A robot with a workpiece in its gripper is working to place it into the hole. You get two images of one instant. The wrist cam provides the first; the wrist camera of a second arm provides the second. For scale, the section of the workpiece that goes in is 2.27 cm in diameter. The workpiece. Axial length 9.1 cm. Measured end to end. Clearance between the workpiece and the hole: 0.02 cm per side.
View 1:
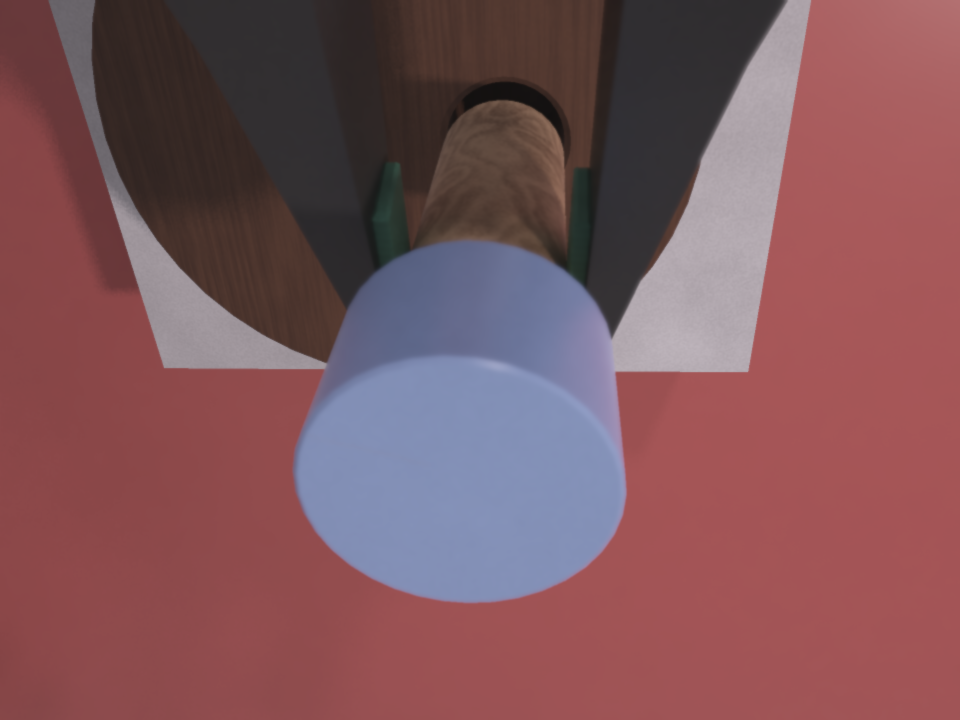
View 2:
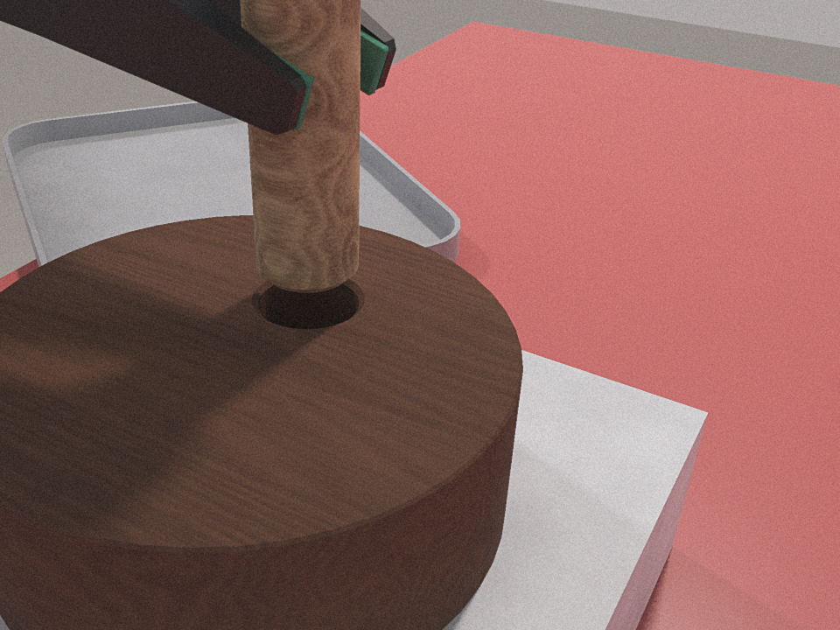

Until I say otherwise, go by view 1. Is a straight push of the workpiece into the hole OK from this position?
Yes. It's lined up and straight, so slide it straight in.
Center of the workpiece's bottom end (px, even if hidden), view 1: [503, 157]
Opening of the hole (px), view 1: [504, 143]
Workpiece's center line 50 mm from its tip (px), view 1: [484, 291]
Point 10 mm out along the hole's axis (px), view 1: [502, 162]
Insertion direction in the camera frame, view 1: [0.07, -0.57, 0.82]
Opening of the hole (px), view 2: [308, 298]
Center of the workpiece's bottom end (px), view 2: [308, 271]
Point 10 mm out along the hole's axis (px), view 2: [307, 260]
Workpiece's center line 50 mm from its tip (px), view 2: [302, 49]
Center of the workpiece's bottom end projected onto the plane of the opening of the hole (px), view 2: [308, 298]
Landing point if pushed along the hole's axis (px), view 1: [504, 143]
